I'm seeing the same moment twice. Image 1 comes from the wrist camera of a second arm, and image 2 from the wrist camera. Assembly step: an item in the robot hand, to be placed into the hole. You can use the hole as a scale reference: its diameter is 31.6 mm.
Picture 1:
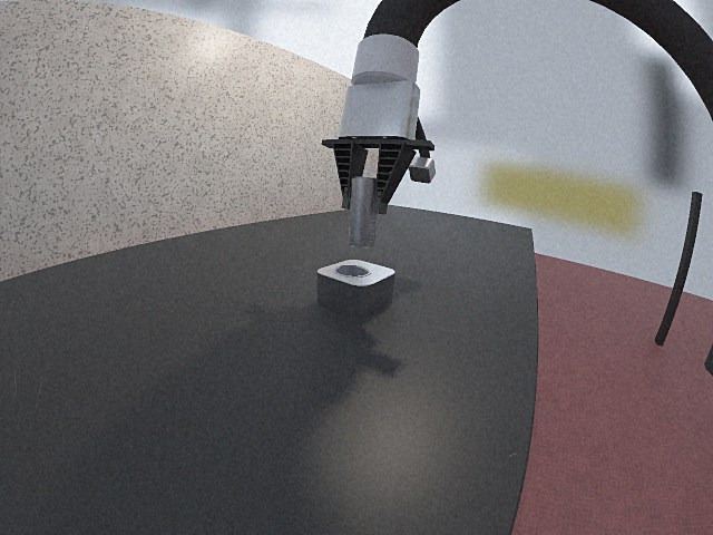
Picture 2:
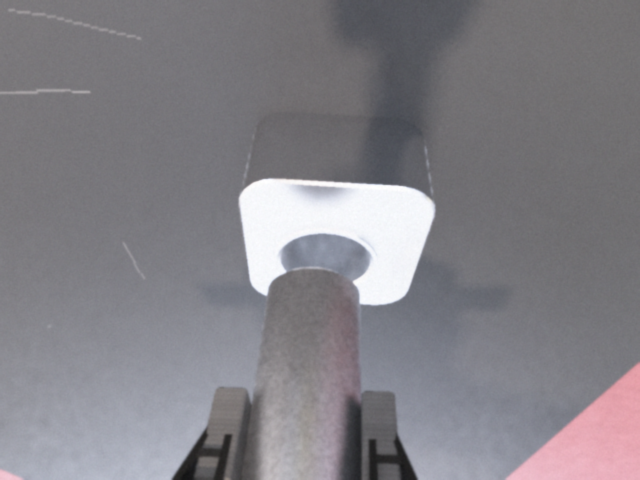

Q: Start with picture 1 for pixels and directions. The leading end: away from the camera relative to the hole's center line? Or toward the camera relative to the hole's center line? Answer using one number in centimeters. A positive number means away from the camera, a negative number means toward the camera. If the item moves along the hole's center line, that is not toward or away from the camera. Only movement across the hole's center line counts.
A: 1.58
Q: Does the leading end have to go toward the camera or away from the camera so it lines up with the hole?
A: toward
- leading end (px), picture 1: (361, 245)
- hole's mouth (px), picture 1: (352, 270)
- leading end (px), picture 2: (314, 289)
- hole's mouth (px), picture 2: (325, 264)
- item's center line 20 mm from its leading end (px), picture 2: (309, 353)
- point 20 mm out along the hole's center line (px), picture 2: (322, 314)
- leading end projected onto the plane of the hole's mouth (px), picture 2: (317, 232)
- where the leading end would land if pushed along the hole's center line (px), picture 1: (359, 265)
